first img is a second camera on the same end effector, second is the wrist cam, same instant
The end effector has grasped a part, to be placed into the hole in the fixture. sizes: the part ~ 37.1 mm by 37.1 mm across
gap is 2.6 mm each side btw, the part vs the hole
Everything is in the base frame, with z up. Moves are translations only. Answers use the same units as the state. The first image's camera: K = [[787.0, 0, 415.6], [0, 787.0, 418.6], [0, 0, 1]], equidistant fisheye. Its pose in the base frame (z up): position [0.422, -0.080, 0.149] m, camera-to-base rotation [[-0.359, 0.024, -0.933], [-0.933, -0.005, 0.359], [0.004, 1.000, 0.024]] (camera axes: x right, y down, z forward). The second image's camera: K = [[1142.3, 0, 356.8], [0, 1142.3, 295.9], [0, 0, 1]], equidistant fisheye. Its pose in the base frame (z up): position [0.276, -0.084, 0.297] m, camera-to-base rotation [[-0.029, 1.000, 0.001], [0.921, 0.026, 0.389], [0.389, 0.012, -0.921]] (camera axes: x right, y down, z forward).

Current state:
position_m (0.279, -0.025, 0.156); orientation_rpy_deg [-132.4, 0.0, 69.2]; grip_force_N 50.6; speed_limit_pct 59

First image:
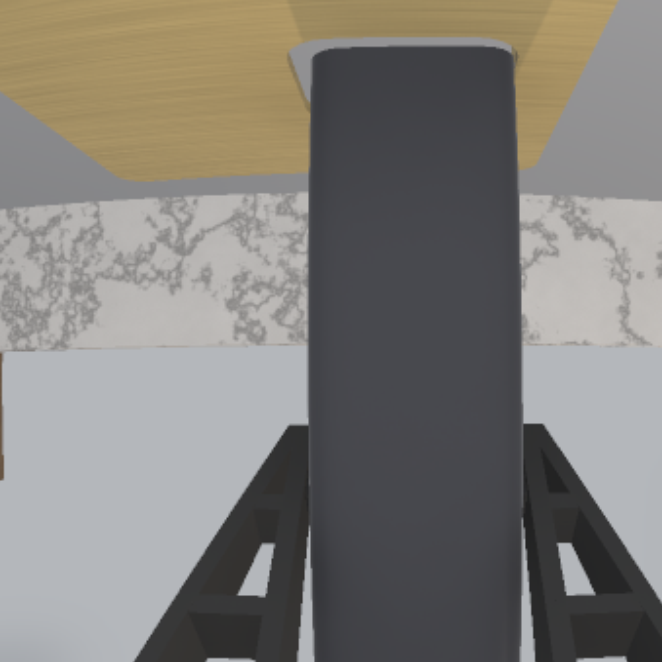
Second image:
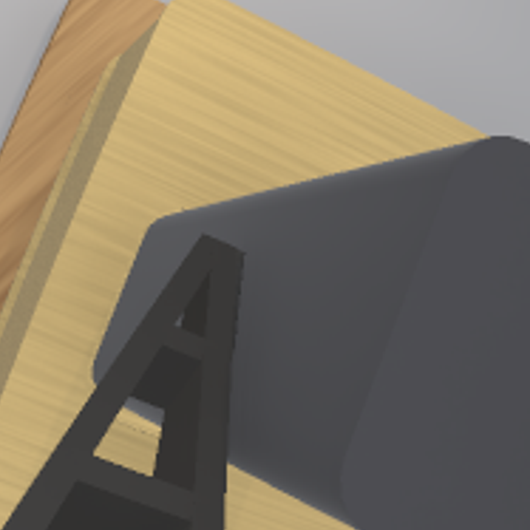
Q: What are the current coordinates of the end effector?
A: (0.279, -0.025, 0.156)
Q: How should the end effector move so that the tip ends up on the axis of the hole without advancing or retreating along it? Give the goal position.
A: (0.280, -0.023, 0.156)
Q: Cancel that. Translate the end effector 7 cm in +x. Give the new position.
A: (0.349, -0.025, 0.156)
